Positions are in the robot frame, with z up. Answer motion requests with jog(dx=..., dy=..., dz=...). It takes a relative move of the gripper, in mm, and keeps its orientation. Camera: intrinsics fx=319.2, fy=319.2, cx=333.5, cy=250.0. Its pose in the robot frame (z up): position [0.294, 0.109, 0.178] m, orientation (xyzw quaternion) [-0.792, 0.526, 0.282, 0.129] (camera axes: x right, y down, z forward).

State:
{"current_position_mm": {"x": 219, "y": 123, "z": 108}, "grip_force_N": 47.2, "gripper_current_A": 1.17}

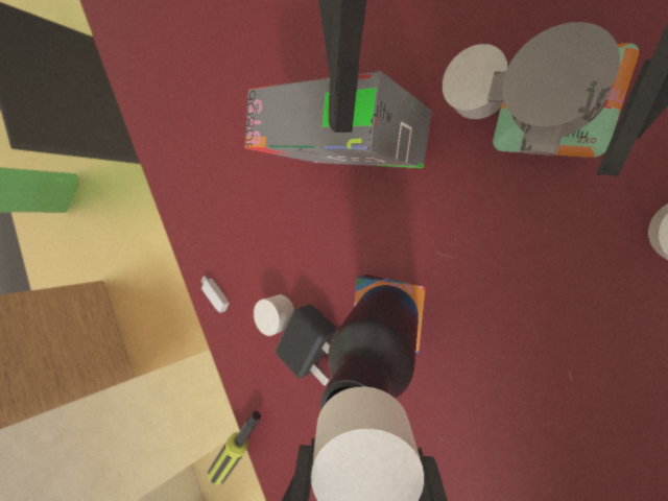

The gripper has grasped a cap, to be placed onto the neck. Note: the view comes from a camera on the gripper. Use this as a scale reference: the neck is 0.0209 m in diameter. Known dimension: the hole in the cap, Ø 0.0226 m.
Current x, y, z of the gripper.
{"x": 219, "y": 123, "z": 108}

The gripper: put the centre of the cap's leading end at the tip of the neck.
jog(dx=-2, dy=7, dz=-4)

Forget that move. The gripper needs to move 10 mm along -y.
jog(dx=0, dy=-10, dz=0)

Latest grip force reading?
47.2 N
